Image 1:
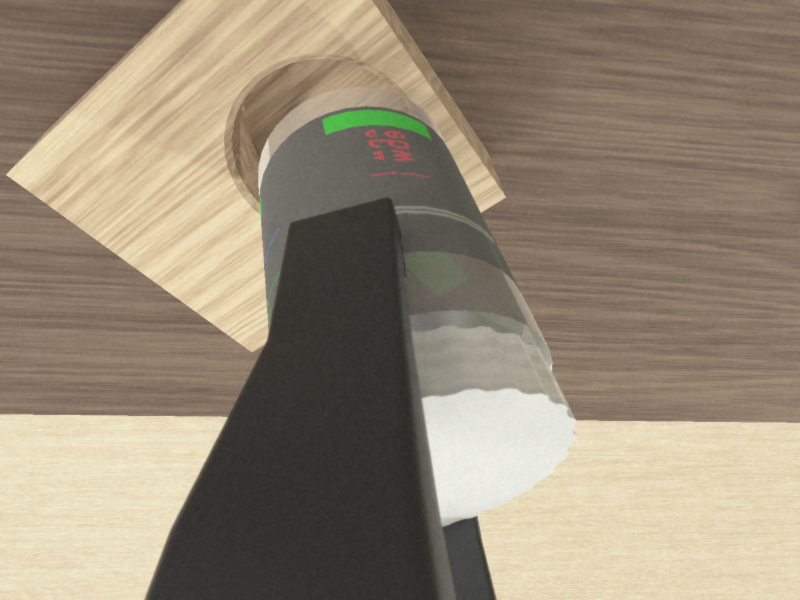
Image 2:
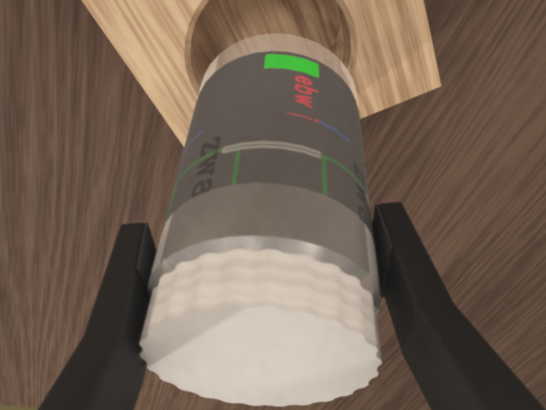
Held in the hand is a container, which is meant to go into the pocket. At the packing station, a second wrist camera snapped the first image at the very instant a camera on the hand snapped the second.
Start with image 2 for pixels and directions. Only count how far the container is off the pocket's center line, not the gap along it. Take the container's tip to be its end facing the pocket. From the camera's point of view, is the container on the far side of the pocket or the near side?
The far side

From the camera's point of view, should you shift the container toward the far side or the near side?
The near side

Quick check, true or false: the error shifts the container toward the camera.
False

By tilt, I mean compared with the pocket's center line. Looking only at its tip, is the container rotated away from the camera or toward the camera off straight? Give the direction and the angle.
Toward the camera, 5.7°

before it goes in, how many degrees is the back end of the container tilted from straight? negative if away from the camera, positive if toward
-5.7°

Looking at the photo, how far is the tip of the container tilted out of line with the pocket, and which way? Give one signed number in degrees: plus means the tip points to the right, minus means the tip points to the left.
7.9°

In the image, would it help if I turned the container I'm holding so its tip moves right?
No

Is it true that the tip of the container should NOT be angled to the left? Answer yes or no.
no
